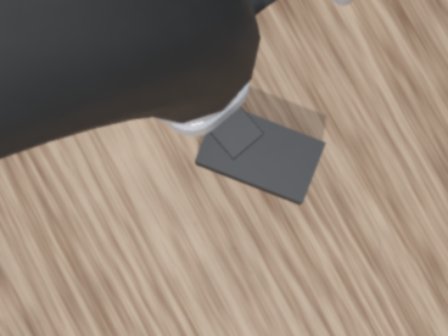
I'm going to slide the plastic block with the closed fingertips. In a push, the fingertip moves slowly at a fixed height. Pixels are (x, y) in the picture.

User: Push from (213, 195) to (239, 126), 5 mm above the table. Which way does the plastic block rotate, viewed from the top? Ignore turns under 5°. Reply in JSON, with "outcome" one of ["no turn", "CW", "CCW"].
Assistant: {"outcome": "CW"}

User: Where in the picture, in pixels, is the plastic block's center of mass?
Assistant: (259, 154)
